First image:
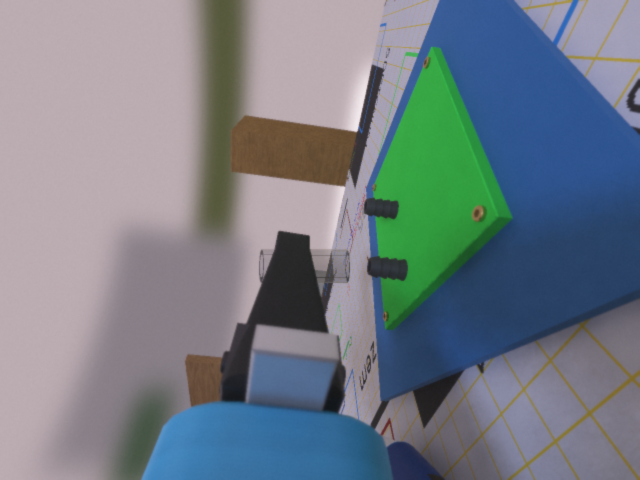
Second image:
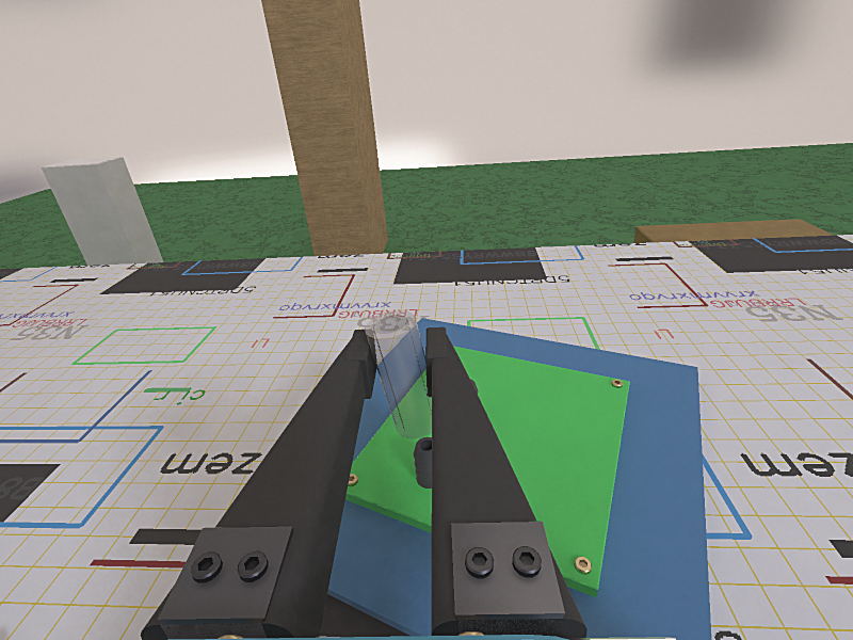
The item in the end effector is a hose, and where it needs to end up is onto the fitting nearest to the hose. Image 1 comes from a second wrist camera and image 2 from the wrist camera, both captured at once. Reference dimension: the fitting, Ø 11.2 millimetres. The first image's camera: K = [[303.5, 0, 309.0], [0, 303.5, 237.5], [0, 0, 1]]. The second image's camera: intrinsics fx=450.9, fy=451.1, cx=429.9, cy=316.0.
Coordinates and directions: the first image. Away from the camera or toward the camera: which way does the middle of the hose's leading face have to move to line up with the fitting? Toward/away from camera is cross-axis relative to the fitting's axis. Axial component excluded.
Toward
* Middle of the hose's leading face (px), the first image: (347, 266)
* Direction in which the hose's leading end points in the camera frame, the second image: [0.19, 0.85, 0.49]
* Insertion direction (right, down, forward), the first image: [0.99, 0.12, 0.07]
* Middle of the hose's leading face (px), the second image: (418, 422)
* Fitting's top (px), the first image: (369, 266)
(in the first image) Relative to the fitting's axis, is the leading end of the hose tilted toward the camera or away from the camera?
Toward
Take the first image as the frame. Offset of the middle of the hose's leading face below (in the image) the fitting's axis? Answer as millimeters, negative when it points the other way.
1.4
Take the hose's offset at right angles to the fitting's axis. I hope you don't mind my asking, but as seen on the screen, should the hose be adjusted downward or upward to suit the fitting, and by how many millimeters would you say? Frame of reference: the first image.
Upward, 1.4 mm
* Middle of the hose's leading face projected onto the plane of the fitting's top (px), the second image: (420, 443)
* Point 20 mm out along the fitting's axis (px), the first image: (330, 261)
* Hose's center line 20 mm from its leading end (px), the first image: (308, 266)
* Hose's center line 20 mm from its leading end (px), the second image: (406, 380)
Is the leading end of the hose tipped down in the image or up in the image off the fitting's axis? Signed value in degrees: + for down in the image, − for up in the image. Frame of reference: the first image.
-6
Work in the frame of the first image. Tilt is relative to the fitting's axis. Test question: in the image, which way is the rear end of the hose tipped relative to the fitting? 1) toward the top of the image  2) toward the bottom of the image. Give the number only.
2
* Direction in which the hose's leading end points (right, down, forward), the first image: [1.00, 0.00, 0.01]
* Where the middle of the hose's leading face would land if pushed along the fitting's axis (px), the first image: (367, 268)
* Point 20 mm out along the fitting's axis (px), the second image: (422, 404)
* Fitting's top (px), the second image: (426, 445)
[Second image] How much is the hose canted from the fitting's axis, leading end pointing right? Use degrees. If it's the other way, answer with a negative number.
7
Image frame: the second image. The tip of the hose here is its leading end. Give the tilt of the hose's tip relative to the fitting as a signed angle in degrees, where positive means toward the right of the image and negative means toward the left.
+7°
